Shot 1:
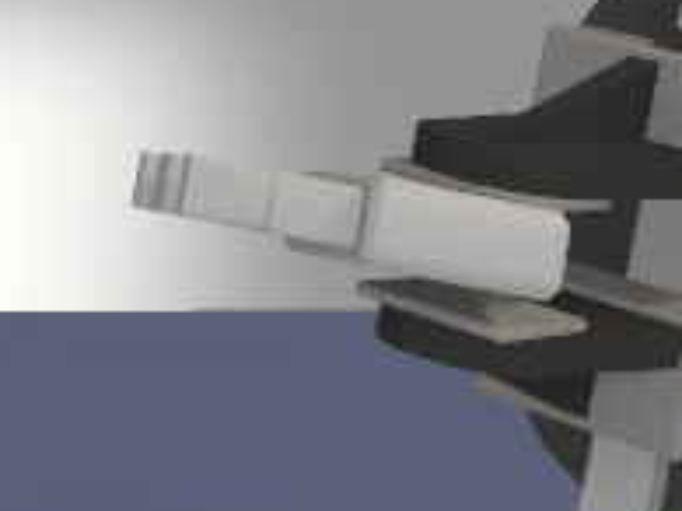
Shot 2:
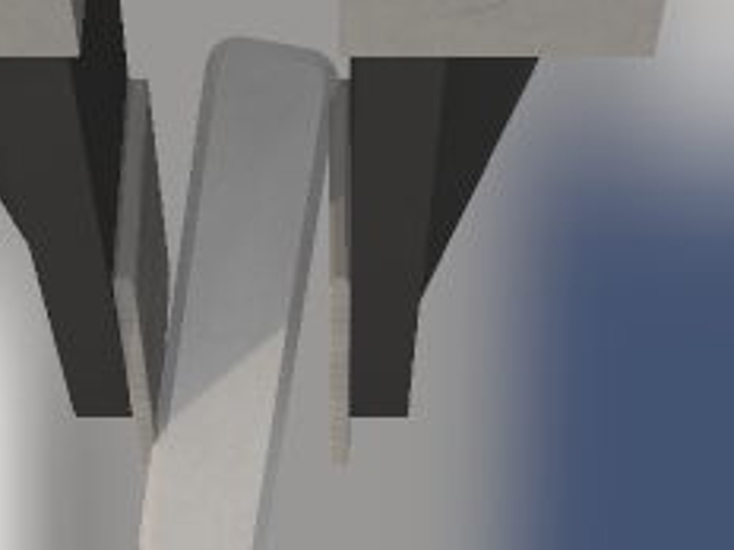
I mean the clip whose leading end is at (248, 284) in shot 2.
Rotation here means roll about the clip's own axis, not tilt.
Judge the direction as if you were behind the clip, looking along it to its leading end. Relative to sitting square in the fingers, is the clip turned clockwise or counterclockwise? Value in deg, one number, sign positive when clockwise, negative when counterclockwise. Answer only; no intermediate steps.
10

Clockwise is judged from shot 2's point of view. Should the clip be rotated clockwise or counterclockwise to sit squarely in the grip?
counterclockwise

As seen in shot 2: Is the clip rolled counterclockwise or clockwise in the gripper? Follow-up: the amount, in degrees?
clockwise, 10°

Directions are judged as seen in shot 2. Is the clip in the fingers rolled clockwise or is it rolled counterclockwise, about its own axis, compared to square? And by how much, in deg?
clockwise, 10°
